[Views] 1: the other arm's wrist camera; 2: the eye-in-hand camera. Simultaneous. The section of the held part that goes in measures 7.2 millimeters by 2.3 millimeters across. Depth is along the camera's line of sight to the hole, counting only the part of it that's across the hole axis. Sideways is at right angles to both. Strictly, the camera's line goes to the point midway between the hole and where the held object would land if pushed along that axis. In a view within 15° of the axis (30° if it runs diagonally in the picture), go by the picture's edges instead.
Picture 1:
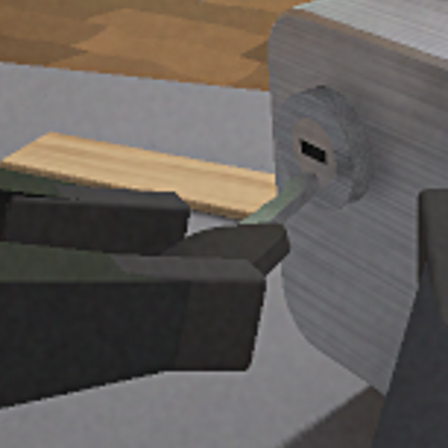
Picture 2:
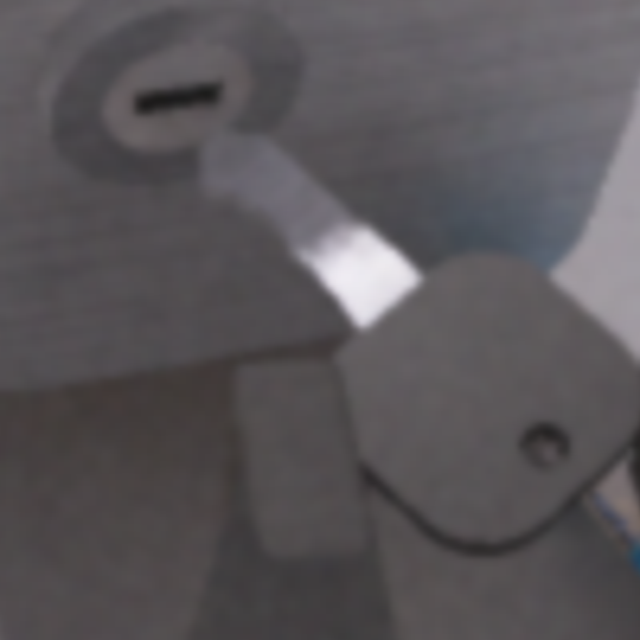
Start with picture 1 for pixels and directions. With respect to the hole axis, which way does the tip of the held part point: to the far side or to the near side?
far side
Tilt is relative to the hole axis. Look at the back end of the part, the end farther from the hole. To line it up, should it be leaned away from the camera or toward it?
Away
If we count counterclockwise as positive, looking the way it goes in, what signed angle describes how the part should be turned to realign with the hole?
-15°
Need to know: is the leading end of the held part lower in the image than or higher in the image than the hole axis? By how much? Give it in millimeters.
lower, 4 mm
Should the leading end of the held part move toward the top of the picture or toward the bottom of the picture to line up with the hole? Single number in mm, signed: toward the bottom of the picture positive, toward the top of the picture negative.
-4
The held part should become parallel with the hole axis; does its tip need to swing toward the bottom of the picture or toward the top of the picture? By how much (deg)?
down, 11°
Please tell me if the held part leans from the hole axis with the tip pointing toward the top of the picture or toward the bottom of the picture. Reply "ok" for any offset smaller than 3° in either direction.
up
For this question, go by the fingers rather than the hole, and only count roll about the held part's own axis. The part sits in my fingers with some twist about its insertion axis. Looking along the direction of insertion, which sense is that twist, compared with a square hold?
Counterclockwise
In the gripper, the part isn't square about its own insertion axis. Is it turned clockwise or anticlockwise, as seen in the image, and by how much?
anticlockwise, 9°
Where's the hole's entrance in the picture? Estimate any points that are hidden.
(313, 152)
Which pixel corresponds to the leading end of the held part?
(310, 178)
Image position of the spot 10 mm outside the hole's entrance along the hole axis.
(270, 168)
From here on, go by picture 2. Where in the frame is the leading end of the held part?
(210, 145)
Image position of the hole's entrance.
(178, 98)
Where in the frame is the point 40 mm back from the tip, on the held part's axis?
(542, 453)
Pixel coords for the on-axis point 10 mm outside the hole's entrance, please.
(211, 185)
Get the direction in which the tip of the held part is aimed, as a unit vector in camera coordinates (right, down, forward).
[-0.63, -0.56, 0.54]
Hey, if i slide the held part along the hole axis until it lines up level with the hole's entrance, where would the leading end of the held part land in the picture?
(201, 121)
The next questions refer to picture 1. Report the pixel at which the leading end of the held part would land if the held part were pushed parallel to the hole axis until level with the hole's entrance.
(322, 173)
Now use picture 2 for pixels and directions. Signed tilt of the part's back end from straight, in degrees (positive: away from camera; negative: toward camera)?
+8°
